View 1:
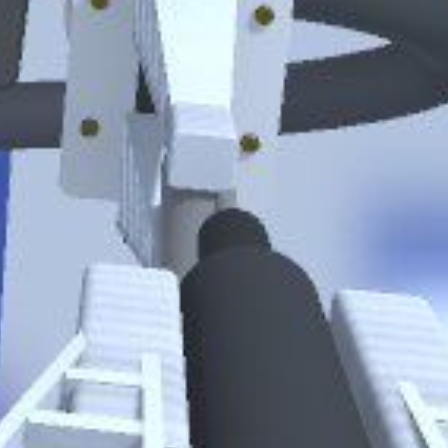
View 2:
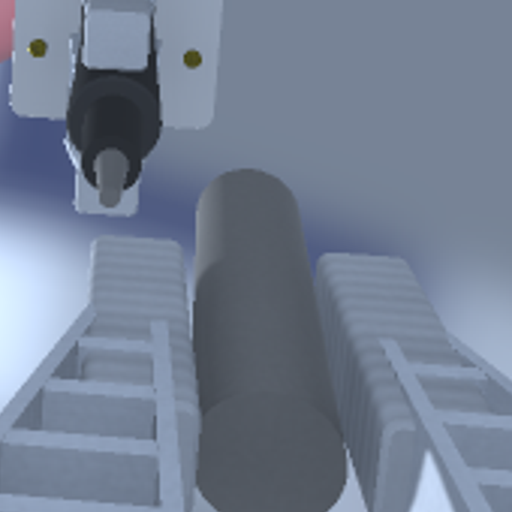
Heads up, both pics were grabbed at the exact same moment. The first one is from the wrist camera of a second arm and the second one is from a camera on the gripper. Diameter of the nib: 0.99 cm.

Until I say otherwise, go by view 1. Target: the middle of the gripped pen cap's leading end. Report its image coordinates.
(204, 310)
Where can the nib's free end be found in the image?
(225, 204)
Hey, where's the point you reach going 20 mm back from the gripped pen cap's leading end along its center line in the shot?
(200, 235)
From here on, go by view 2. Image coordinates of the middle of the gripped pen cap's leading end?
(247, 215)
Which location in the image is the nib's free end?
(109, 197)
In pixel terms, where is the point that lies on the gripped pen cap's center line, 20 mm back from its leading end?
(255, 306)
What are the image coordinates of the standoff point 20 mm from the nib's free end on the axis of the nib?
(105, 279)
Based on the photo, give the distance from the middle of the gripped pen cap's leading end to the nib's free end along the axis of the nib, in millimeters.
3.9 mm
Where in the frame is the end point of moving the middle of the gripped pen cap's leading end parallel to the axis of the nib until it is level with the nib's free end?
(244, 201)
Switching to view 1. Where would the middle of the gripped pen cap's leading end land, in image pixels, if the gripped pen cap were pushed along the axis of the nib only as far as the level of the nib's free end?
(205, 325)
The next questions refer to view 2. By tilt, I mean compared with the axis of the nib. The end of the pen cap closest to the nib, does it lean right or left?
It leans right.
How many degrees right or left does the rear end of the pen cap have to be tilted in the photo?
5.0° right.
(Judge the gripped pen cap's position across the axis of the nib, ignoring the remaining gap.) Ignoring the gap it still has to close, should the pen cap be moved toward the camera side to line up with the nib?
Yes
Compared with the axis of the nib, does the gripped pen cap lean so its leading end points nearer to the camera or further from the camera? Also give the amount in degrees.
Nearer, 0.5°
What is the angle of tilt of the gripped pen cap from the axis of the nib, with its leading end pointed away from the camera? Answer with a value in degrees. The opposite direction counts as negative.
-0.5
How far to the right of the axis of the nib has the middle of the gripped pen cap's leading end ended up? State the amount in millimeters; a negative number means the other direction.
18.0
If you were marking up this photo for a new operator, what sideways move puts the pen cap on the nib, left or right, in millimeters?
Left, 18.0 mm
